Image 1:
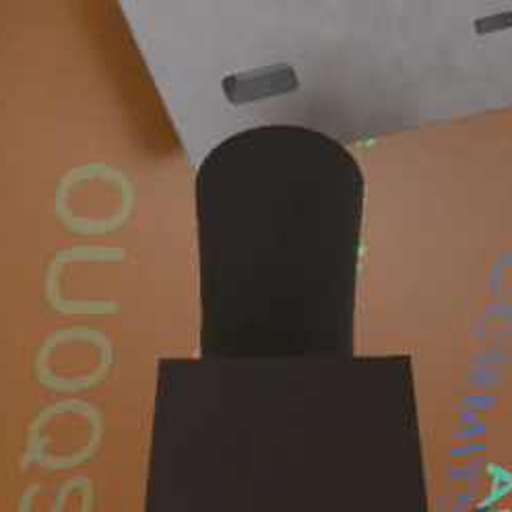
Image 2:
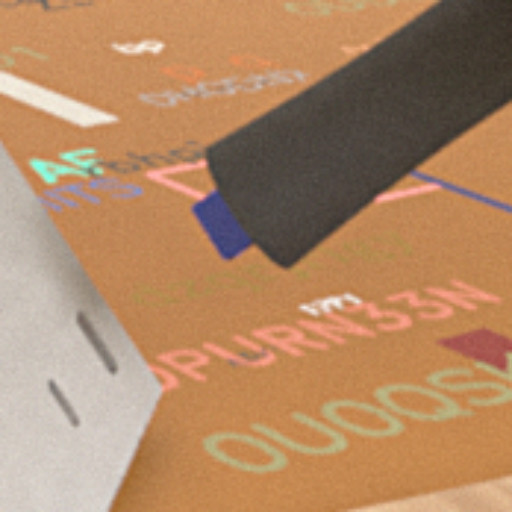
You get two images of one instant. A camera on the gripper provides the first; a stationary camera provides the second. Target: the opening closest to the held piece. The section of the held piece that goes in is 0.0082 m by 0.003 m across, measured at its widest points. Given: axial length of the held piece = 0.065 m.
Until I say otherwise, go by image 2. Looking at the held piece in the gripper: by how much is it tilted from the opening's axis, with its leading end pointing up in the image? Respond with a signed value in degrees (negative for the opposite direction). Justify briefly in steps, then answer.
Leading end at (210, 234)
30 mm back along its center line: (417, 91)
If it were straight, that would be at (428, 111)
The difference has a component of 22.7 px up in the image
At about 8.53 px/mm, that's 22.7 / 8.53 = 2.7 mm
Its back end leans asin(2.7 / 30) = 5° that way, so its leading end points down in the image
=> -5
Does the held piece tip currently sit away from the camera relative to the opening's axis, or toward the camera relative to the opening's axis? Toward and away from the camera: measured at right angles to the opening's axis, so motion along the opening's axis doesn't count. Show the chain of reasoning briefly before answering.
Image 2: leading end at (210, 234), opening at (96, 343)
Image 1: leading end at (279, 159), opening at (259, 83)
Let g be the gap along the axis, d the offset away from image 2's camera, and s the offset downward in image 2
s ≈ -5.1 mm
In image 2 it looks 18.6 mm out along the axis: 0.93 g + 0.36 d = 18.6
In image 1 it looks 7.3 mm out along the axis: 0.54 g + 0.81 d + 0.25 s = 7.3
Solving: g = 21.4 mm, d = -3.7 mm
=> toward
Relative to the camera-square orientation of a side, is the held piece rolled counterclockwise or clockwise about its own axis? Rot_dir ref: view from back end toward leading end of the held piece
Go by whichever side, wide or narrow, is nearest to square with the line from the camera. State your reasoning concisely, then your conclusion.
Across its leading end, its midline runs from (193, 207) to (226, 260)
Square to the camera, that would run from (192, 208) to (228, 260)
So it's rolled about 8° clockwise
=> clockwise
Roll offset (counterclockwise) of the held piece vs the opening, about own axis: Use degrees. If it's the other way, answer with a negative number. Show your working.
Across its leading end, its midline runs from (193, 207) to (226, 260)
Matched to the opening, that would run from (191, 209) to (228, 258)
So it's rolled about 18° clockwise
=> -18
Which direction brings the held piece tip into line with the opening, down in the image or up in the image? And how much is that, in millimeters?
down, 5.1 mm
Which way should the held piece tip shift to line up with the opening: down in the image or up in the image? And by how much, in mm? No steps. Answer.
down, 5.1 mm
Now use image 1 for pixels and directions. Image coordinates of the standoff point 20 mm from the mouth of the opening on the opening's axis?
(240, 181)
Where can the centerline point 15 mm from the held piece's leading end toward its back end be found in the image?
(278, 247)
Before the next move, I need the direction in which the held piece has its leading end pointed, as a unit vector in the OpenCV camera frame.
[0.02, -0.78, 0.63]
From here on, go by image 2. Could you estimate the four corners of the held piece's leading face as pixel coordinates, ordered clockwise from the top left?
(190, 208), (197, 207), (230, 259), (223, 261)
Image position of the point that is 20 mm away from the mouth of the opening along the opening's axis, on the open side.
(228, 270)
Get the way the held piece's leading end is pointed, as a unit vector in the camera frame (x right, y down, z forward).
[-0.73, 0.51, 0.46]
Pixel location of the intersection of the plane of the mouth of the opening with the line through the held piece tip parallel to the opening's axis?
(69, 313)
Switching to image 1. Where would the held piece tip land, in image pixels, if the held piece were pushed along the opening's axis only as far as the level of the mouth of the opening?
(297, 54)
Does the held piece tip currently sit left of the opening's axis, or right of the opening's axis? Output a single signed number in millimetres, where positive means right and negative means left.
3.9
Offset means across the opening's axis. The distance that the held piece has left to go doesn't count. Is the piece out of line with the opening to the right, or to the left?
right
